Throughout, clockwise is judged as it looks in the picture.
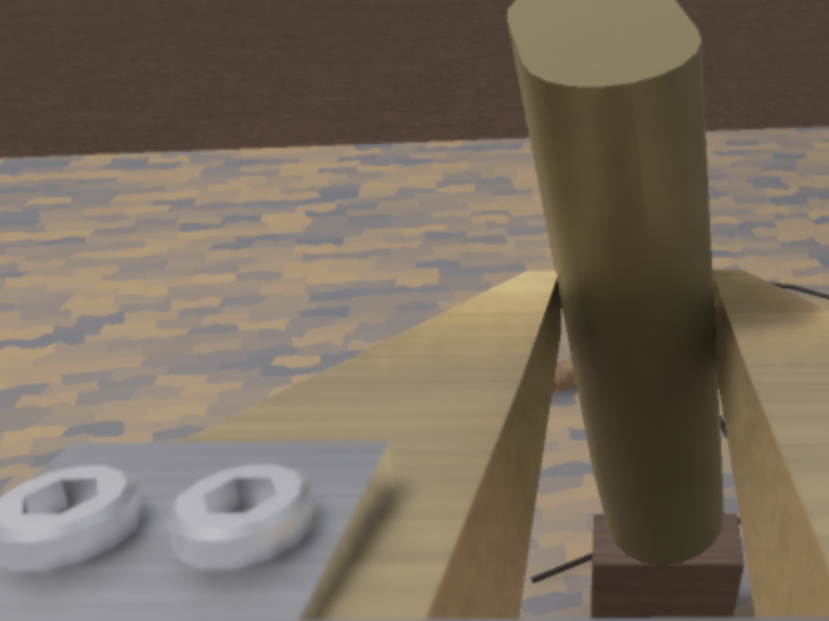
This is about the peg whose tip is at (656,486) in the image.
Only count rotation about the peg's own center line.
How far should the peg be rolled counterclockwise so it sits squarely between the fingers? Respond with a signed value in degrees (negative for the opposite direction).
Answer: -13

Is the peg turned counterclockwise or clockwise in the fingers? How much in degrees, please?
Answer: Counterclockwise, 13°
